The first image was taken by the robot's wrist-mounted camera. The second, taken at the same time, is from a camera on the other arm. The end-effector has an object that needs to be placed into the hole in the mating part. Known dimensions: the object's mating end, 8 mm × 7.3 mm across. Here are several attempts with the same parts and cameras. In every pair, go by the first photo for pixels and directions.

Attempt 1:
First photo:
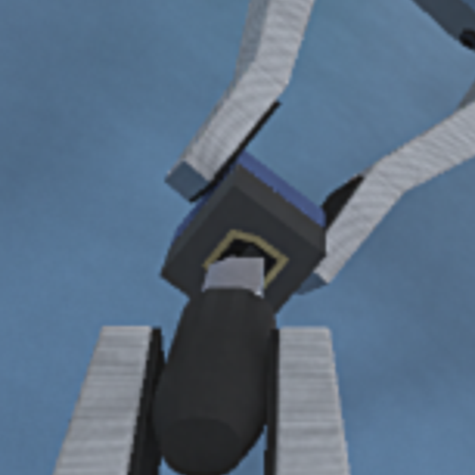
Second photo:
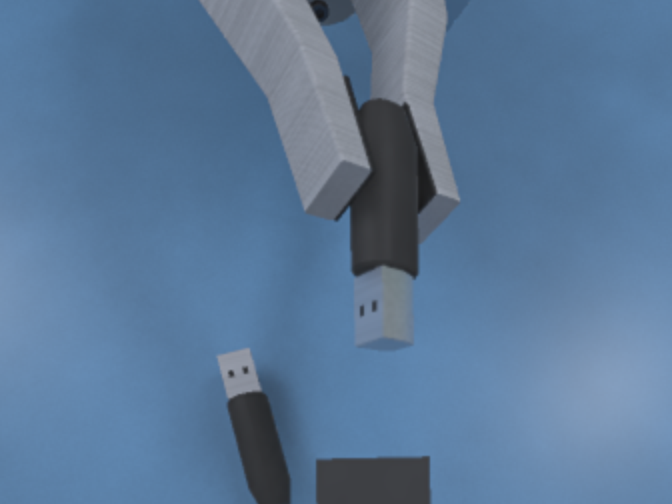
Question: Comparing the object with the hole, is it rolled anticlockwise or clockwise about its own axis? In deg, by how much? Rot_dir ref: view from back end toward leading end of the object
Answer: 38 degrees anticlockwise
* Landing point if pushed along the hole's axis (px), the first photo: (244, 238)
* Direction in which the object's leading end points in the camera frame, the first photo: [0.02, -0.34, 0.94]
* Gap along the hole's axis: 19 mm

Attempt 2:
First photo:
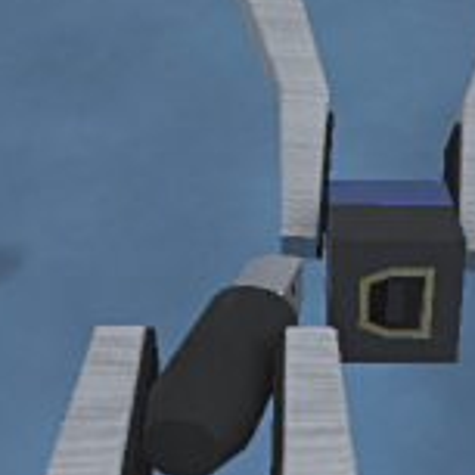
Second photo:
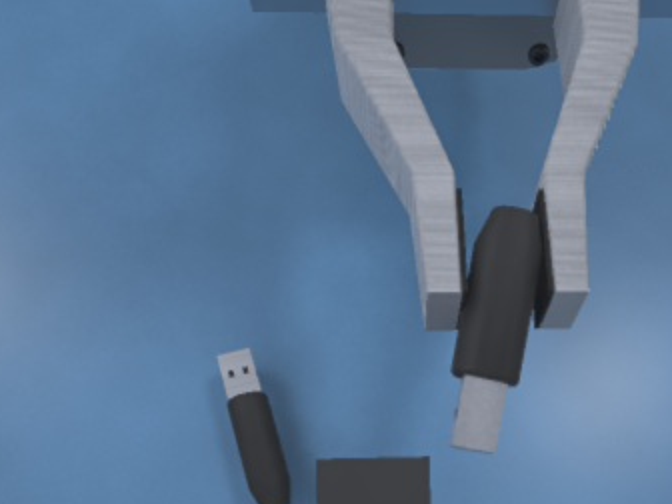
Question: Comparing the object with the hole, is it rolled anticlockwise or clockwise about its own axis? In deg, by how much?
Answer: 0 degrees
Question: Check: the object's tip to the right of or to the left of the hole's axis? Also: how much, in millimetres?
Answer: 16 mm left
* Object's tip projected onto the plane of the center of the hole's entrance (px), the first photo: (275, 278)
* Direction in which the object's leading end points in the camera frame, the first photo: [0.19, -0.35, 0.92]
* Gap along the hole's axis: 1 mm
